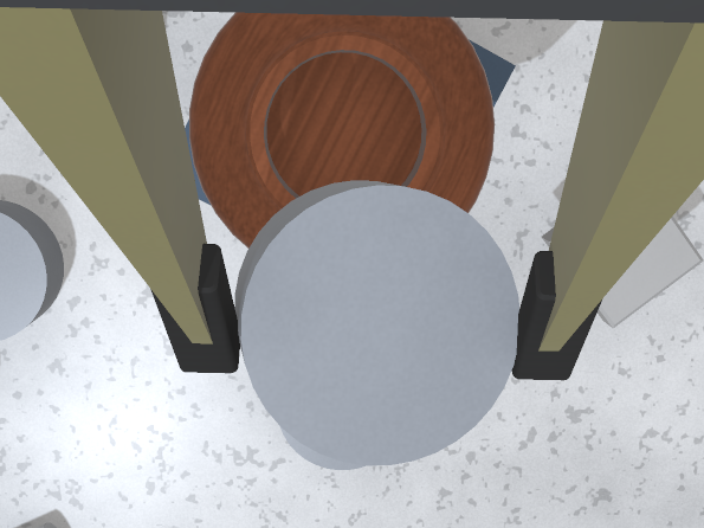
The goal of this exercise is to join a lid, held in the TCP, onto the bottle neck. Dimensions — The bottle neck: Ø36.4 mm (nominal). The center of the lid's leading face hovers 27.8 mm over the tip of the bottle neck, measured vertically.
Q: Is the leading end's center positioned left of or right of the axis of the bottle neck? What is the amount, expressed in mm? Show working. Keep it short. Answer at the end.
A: Leading end at [360, 306], bottle neck at [345, 134]
Gap along the axis ≈ 27.8 mm
Pushed straight on, it lands at [355, 278]
Its miss has a component of 8.6 px right
Scale that way ≈ 5.37 px/mm
Offset = 8.6 / 5.37 = 1.6 mm
Answer: Right, 1.6 mm

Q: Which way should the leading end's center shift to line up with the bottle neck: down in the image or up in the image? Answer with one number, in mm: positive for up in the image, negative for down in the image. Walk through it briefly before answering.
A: Leading end at [360, 306], bottle neck at [345, 134]
Gap along the axis ≈ 27.8 mm
Pushed straight on, it lands at [355, 278]
Its miss has a component of 144.3 px down in the image
Scale that way ≈ 5.39 px/mm
Offset = 144.3 / 5.39 = 26.8 mm
Answer: 26.8

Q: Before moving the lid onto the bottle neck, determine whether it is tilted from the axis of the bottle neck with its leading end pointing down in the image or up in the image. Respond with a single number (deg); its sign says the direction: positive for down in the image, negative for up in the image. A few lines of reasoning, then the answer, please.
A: Leading end at [360, 306]
20 mm back along its center line: [382, 327]
If it were straight, that would be at [364, 332]
The difference has a component of 5.1 px up in the image
At about 6.75 px/mm, that's 5.1 / 6.75 = 0.8 mm
Its tail end leans asin(0.8 / 20) = 2° that way, so its leading end points down in the image
Answer: 2

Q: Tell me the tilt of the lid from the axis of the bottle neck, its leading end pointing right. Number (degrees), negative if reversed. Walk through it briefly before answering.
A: Leading end at [360, 306]
20 mm back along its center line: [382, 327]
If it were straight, that would be at [364, 332]
The difference has a component of 17.2 px right
At about 6.89 px/mm, that's 17.2 / 6.89 = 2.5 mm
Its tail end leans asin(2.5 / 20) = 7° that way, so its leading end points left
Answer: -7

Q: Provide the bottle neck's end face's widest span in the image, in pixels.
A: 194 px

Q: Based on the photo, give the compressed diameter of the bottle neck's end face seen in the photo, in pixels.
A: 189 px

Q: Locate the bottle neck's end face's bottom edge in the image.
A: [346, 229]

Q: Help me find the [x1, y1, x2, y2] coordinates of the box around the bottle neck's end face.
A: [250, 35, 439, 229]

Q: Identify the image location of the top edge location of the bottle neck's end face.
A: [344, 35]

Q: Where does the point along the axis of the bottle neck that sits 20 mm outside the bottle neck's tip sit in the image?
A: [348, 138]

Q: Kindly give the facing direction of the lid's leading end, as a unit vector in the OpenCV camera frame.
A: [-0.18, -0.19, 0.97]

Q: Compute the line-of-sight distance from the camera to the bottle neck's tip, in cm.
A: 19.6 cm
